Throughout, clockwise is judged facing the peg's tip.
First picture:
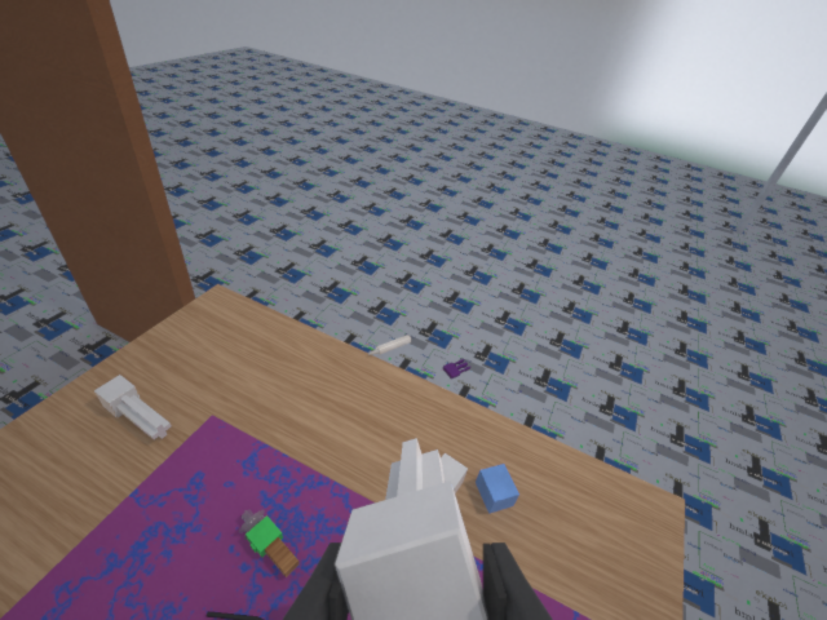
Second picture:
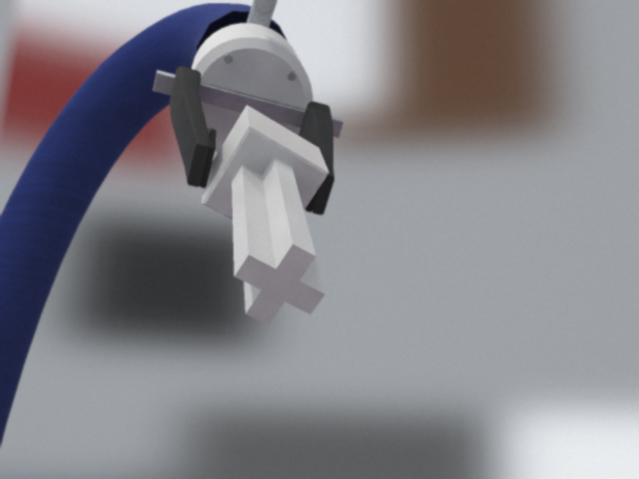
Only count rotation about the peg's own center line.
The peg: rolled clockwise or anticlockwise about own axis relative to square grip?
Clockwise

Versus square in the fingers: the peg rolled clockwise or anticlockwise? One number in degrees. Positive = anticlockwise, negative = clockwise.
-16.6
